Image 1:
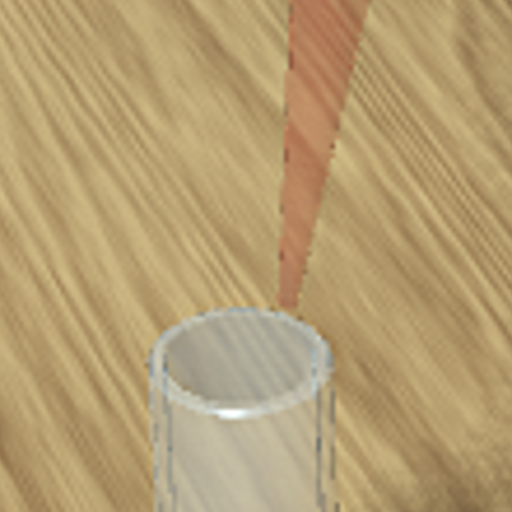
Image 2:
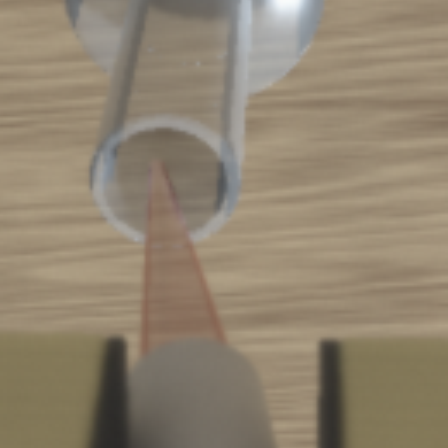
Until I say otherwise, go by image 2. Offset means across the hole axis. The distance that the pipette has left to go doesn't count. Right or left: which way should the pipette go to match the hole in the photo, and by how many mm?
Right, 1.0 mm
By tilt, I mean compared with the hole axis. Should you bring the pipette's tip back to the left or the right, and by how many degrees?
The right, 7°
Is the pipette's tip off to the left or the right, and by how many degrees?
The left, 7°
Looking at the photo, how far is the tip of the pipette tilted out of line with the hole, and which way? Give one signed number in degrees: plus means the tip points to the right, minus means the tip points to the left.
-7°
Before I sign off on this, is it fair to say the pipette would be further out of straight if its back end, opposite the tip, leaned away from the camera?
No
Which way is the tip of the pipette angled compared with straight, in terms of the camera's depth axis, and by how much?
Away from the camera, 8°
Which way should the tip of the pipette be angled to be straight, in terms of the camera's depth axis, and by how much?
Toward the camera, 8°
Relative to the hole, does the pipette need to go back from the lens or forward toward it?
Back from the lens, 4.3 mm.
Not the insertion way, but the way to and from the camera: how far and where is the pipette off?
4.3 mm too close to the camera
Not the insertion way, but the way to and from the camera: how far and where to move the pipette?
4.3 mm farther from the camera
